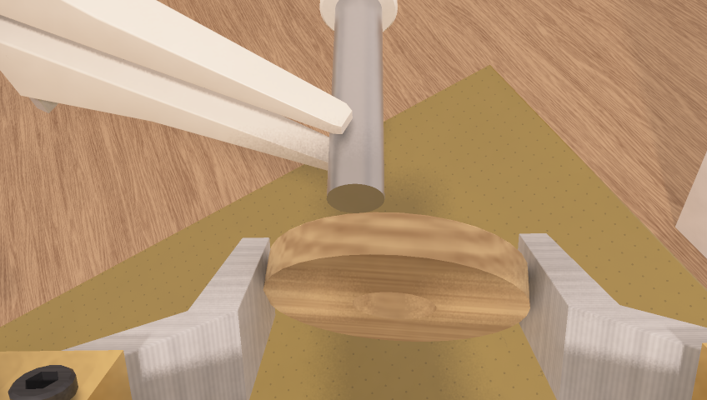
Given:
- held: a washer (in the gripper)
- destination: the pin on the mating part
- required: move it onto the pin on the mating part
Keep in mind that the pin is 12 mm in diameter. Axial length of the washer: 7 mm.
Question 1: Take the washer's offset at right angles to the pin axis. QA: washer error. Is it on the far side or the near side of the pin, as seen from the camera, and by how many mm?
Near side, 5.9 mm
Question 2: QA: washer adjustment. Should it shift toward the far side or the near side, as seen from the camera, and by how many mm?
Far side, 5.9 mm
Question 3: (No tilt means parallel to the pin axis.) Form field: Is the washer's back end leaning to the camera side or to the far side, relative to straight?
The back end leans 2° to the far side.
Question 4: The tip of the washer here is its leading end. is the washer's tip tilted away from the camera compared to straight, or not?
no
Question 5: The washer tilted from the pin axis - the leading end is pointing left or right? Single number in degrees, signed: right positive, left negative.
4
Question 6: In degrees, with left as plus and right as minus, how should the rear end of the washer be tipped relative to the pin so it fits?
-4°
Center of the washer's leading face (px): [396, 269]
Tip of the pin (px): [355, 199]
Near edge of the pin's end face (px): [354, 183]
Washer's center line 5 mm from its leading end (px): [394, 296]
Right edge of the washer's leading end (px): [524, 278]
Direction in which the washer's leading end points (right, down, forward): [0.08, -0.88, 0.46]
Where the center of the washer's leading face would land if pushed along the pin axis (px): [394, 183]
